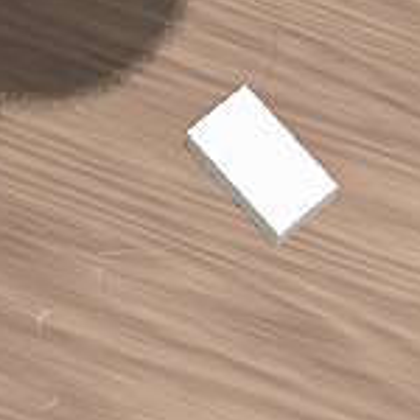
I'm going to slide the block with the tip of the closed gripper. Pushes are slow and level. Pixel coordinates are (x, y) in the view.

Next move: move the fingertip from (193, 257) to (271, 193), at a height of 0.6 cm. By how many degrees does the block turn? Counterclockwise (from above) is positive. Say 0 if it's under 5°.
31
